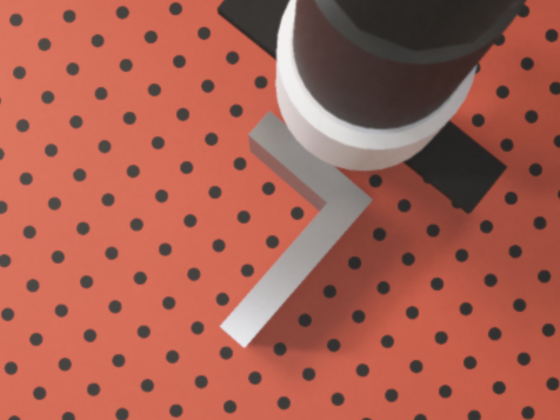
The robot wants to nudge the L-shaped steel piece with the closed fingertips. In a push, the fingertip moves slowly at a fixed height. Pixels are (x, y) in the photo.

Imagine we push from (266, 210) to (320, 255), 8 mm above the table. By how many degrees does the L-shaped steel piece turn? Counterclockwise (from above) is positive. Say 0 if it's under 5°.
0
